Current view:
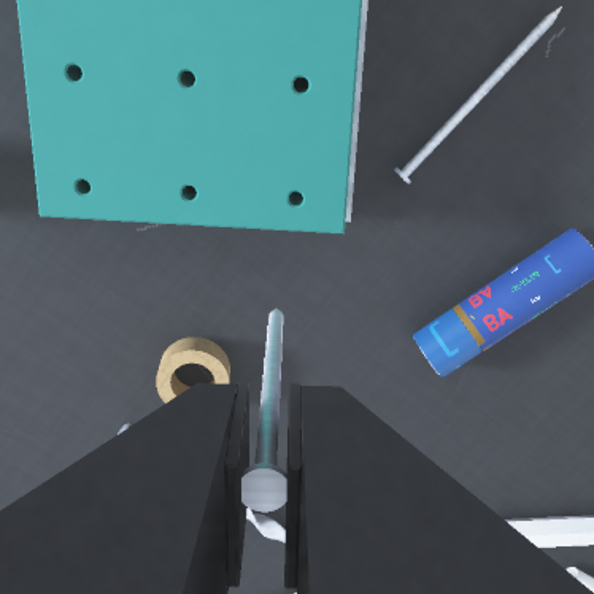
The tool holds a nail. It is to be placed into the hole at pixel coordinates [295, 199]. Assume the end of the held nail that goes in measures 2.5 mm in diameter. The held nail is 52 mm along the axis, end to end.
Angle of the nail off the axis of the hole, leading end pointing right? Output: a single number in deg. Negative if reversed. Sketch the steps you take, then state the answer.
Leading end at [276, 309]
50 mm back along its center line: [264, 477]
If it were straight, that would be at [243, 476]
The difference has a component of 21.1 px right
At about 9.43 px/mm, that's 21.1 / 9.43 = 2.2 mm
Its rear end leans asin(2.2 / 50) = 3° that way, so its leading end points left
=> -3
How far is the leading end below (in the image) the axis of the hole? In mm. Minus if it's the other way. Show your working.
Leading end at [276, 309], hole at [295, 199]
Gap along the axis ≈ 36.9 mm
Pushed straight in, it lands at [288, 250]
Its miss has a component of 51.2 px down in the image
Scale that way ≈ 4.49 px/mm
Offset = 51.2 / 4.49 = 11.4 mm
=> 11.4
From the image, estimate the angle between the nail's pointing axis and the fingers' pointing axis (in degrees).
0°
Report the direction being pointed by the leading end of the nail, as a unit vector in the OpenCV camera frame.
[-0.01, -0.40, 0.92]
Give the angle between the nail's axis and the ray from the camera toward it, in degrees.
21°
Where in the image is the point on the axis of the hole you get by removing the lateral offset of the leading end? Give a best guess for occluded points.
[286, 245]
